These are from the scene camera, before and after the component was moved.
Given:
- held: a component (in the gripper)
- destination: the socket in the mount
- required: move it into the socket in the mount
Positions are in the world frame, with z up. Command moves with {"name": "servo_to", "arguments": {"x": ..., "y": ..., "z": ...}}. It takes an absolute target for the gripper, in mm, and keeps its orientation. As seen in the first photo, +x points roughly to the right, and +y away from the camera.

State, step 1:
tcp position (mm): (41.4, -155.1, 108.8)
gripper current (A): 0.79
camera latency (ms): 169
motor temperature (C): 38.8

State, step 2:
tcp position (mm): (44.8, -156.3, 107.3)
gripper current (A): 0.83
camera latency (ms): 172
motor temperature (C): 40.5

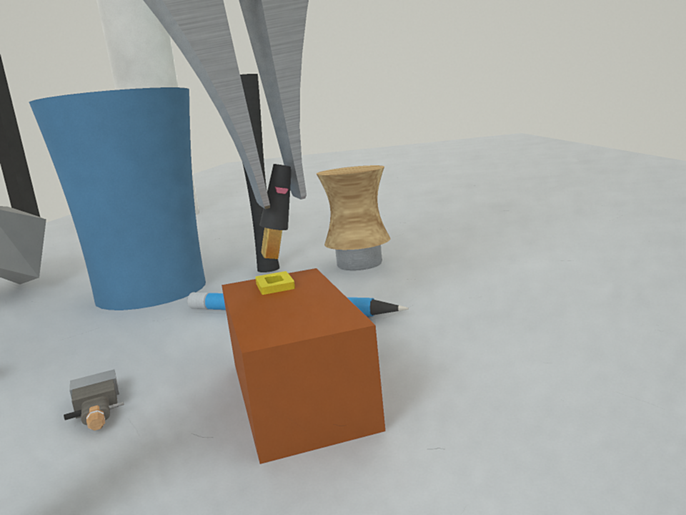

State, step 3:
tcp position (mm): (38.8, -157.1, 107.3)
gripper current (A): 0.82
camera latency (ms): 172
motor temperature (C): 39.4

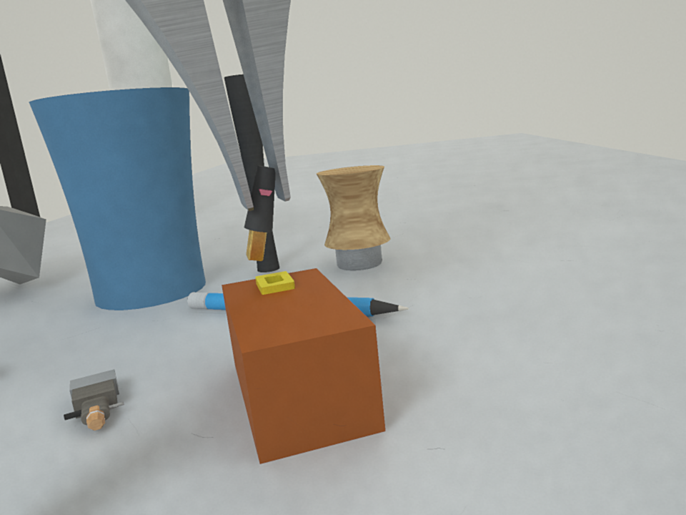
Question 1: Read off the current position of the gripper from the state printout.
(38.8, -157.1, 107.3)

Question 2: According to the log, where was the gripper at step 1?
(41.4, -155.1, 108.8)
